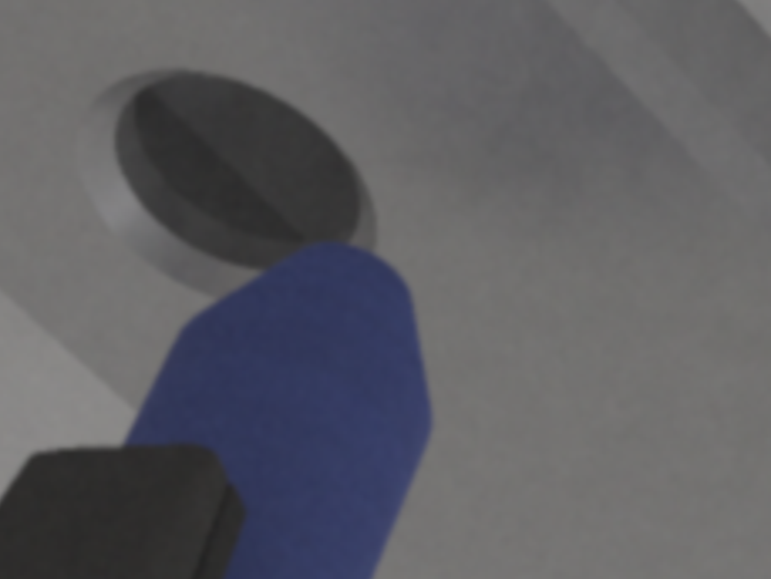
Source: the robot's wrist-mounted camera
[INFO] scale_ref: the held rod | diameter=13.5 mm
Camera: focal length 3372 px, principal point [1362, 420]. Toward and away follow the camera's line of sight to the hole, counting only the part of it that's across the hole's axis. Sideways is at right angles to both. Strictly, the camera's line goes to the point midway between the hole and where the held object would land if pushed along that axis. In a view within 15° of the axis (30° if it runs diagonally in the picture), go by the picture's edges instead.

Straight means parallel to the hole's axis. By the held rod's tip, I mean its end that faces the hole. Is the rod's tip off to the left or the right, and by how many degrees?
The left, 3°
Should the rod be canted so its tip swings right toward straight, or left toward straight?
Right
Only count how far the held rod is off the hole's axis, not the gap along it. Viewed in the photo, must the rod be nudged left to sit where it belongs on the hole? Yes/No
Yes
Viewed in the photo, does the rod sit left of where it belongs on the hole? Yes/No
No
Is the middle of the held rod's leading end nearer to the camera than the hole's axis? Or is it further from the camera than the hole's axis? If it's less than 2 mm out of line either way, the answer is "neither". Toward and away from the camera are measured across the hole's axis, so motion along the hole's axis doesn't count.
nearer
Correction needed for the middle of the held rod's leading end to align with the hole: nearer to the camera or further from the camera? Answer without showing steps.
further
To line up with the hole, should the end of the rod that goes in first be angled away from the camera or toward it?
toward
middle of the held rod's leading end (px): [347, 293]
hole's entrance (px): [227, 192]
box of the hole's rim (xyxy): [103, 92, 350, 288]
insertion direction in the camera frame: [0.14, -0.68, 0.72]
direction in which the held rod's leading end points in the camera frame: [0.07, -0.67, 0.74]
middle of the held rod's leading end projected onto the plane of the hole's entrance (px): [401, 196]
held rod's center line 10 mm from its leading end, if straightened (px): [276, 421]
